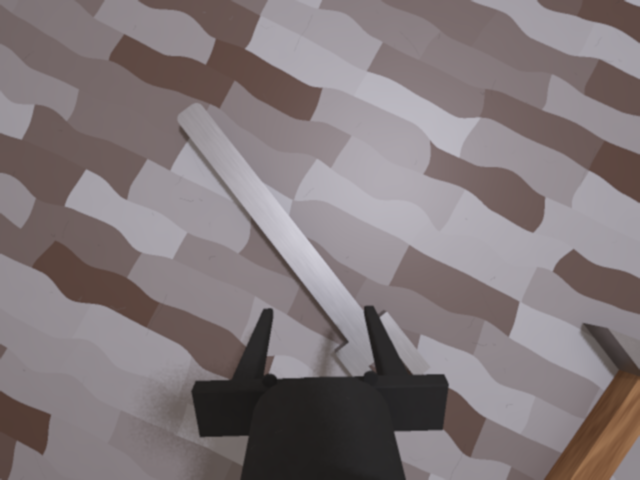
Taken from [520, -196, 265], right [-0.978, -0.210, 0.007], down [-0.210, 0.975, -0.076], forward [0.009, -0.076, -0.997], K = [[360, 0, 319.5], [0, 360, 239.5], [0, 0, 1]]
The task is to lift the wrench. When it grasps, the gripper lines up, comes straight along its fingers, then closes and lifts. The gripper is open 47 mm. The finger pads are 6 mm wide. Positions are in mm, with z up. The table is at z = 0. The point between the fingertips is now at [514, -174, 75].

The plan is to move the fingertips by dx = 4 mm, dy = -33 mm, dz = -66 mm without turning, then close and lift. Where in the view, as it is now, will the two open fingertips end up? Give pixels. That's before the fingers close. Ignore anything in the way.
[289, 254] and [355, 252]

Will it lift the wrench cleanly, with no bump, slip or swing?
No

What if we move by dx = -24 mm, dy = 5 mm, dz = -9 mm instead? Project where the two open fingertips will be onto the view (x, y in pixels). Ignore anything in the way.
[315, 329] and [401, 326]

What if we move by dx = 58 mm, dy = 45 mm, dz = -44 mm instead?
[176, 355] and [251, 353]

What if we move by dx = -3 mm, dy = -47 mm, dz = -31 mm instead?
[301, 231] and [377, 229]

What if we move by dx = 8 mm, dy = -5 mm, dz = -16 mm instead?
[264, 297] and [348, 295]

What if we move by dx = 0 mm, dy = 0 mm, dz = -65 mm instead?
[284, 301] and [351, 299]

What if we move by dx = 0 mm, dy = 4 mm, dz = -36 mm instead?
[279, 311] and [354, 309]

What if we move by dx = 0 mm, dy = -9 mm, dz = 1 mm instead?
[276, 295] and [367, 293]

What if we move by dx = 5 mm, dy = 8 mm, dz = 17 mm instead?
[255, 332] and [355, 329]
